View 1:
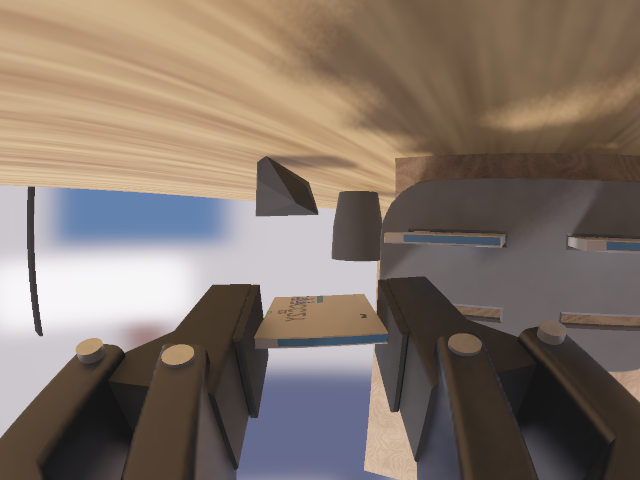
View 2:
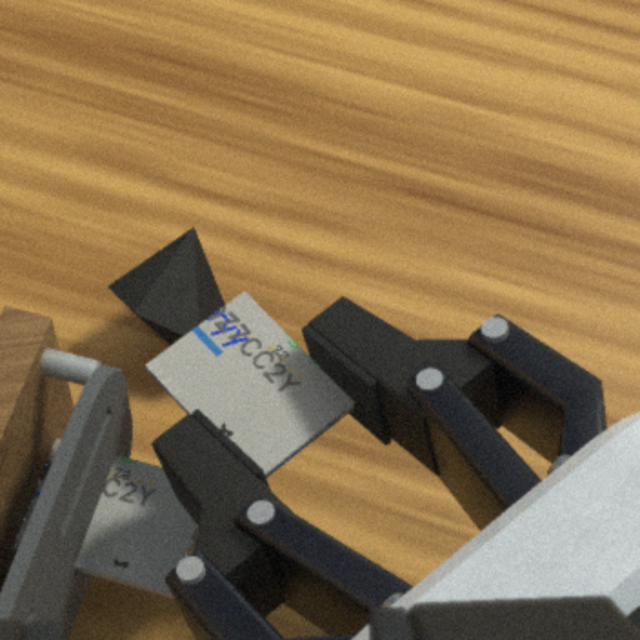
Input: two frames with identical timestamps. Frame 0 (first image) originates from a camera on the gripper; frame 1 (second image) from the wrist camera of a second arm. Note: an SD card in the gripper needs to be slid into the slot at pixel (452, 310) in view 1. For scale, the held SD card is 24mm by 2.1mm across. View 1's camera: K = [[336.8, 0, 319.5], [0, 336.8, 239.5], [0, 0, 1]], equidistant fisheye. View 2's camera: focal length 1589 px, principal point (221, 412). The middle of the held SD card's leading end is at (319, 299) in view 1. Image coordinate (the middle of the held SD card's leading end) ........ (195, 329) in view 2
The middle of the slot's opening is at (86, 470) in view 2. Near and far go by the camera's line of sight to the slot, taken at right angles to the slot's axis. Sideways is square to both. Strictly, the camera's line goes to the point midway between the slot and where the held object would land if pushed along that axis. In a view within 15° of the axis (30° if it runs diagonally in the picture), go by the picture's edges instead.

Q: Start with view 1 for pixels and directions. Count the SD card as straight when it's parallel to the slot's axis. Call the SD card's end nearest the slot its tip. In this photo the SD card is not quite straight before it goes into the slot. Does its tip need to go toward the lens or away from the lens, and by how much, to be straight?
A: Toward the lens, 29°
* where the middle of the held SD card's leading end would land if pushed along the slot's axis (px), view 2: (147, 317)
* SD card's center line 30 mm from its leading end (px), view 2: (298, 437)
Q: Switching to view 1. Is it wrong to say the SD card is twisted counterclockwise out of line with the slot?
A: No
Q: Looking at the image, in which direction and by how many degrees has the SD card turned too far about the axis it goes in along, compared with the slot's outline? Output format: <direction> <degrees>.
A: counterclockwise 3
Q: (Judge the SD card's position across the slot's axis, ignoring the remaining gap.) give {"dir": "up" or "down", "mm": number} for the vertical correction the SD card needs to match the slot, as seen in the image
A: {"dir": "down", "mm": 19.4}
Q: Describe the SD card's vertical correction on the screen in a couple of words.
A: Move it down
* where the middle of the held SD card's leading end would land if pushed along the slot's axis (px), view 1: (337, 293)
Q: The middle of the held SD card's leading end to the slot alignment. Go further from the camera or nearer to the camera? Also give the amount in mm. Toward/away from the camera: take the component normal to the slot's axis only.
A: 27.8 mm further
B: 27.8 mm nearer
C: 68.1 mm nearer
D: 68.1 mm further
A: B
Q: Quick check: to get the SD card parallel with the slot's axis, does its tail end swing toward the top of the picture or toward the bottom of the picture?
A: up
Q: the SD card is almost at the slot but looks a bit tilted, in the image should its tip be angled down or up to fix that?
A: its tip should be angled down.
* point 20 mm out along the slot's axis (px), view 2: (192, 499)
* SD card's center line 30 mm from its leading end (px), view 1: (321, 338)
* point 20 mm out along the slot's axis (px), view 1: (434, 333)
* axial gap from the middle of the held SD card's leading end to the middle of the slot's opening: 9.6 mm
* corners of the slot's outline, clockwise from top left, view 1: (408, 301), (500, 309), (499, 320), (407, 310)
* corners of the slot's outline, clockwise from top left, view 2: (108, 408), (109, 415), (64, 533), (62, 527)
